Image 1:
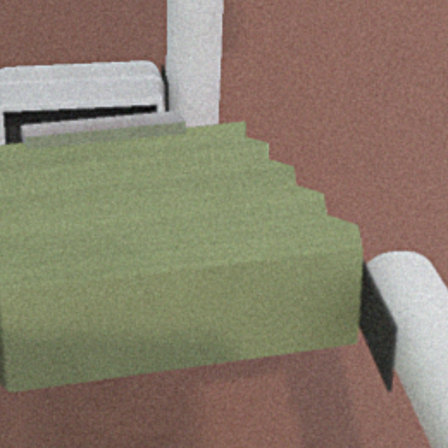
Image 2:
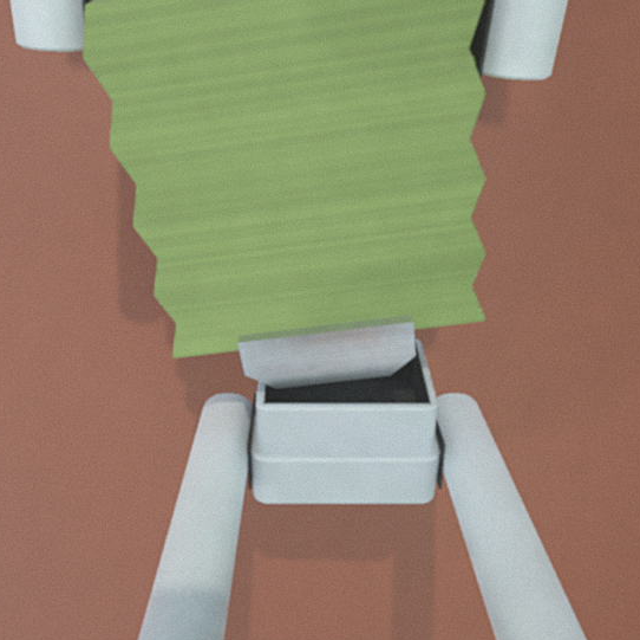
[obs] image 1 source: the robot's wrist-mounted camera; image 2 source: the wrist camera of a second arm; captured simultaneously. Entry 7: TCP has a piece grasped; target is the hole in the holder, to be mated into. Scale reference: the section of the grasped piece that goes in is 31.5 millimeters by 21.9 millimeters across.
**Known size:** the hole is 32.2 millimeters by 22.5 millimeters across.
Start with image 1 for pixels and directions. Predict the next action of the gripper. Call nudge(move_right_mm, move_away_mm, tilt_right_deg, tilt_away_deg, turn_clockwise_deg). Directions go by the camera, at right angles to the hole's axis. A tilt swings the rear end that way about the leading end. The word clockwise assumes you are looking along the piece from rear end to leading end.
nudge(-2.8, 0.8, -8, 0, 0)
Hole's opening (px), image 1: (82, 158)
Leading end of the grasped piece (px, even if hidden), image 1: (96, 159)
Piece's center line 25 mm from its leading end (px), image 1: (121, 203)
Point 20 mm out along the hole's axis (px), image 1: (86, 195)
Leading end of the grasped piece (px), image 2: (331, 359)
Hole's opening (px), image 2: (344, 370)
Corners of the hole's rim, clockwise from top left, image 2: (268, 341), (415, 341), (431, 404), (263, 404)
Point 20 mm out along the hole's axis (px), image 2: (347, 283)
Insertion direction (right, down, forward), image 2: [0.00, 0.84, 0.54]
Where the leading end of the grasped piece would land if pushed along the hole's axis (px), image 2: (331, 373)
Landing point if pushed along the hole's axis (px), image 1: (95, 153)
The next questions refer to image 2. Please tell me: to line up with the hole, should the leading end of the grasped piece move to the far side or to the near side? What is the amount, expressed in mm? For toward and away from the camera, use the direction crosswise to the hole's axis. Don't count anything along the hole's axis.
Far side, 1.1 mm
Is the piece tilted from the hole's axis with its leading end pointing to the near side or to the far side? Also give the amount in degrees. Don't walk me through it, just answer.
Far side, 1°
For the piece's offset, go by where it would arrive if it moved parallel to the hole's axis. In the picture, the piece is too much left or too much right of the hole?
Too much left
